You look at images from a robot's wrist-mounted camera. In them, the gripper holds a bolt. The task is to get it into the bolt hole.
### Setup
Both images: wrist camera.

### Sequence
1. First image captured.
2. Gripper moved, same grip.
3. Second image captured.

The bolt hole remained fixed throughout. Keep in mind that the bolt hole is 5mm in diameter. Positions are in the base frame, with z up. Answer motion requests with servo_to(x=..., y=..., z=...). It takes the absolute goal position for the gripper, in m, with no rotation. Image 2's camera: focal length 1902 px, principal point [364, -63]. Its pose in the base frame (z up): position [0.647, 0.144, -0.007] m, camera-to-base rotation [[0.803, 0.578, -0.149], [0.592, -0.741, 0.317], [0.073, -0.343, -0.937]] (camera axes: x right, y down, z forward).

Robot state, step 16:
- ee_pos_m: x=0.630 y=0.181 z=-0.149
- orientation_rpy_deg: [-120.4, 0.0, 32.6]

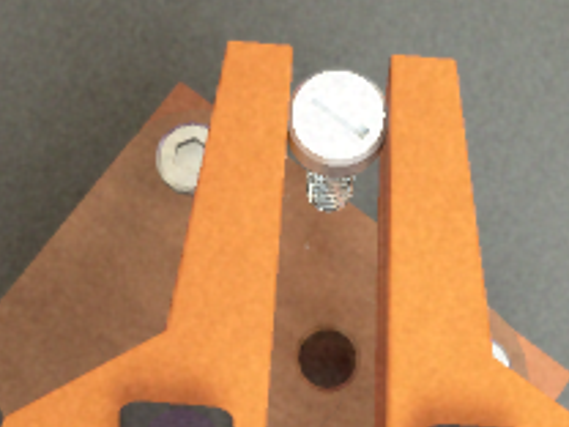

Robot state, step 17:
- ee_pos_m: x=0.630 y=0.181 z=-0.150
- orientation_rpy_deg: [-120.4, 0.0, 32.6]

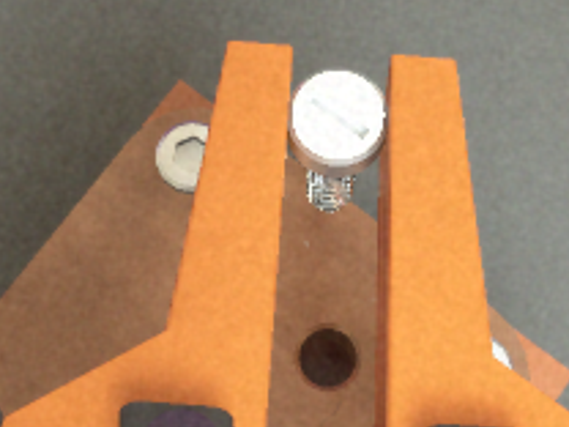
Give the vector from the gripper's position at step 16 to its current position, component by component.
x=0.000 y=0.000 z=-0.001

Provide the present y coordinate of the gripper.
0.181 m

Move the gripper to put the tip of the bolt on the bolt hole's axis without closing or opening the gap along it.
servo_to(x=0.638, y=0.171, z=-0.150)
